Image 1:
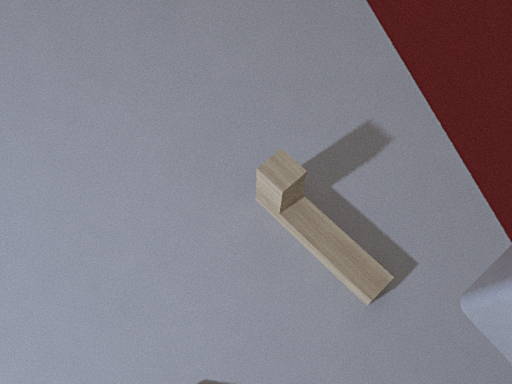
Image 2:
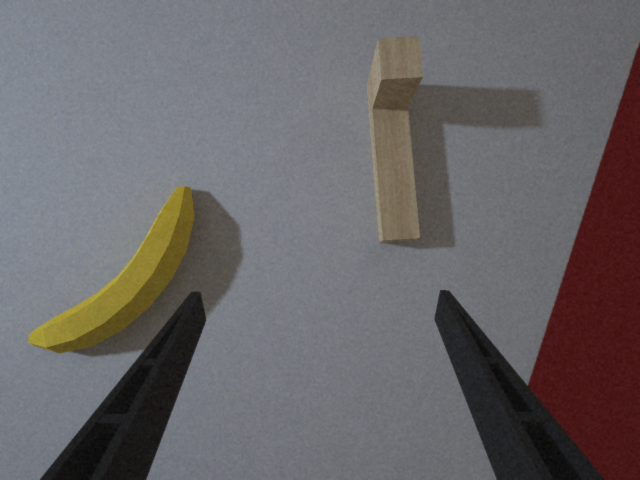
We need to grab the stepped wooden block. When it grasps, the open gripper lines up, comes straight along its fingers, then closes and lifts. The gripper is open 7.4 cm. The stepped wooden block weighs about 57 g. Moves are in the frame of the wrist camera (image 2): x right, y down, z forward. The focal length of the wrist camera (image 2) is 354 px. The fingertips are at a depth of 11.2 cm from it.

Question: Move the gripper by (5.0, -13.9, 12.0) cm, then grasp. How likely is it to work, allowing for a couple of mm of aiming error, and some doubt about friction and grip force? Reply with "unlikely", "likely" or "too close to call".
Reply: too close to call

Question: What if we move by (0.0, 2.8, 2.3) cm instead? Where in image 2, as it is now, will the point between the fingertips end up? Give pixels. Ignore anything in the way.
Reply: (320, 367)

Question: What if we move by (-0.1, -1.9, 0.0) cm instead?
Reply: (315, 245)
